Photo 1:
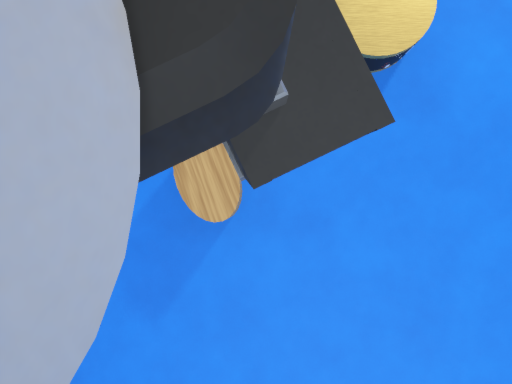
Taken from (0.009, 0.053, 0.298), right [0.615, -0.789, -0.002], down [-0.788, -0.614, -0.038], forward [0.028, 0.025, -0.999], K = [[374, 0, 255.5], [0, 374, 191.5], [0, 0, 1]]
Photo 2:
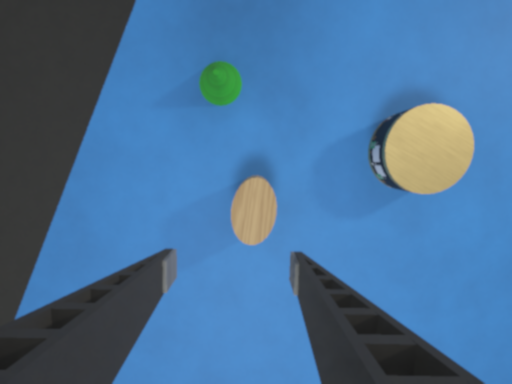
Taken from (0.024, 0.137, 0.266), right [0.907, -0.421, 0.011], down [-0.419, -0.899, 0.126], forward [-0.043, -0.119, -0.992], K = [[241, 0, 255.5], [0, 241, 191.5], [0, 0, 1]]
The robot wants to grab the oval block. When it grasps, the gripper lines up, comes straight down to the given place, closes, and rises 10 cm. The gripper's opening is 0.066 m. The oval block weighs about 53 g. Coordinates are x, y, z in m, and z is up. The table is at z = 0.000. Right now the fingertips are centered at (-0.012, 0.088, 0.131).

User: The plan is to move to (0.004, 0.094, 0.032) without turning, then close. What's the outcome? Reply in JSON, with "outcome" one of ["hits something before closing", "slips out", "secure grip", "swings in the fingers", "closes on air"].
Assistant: {"outcome": "secure grip"}

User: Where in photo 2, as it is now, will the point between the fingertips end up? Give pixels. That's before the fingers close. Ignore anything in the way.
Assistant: (253, 210)
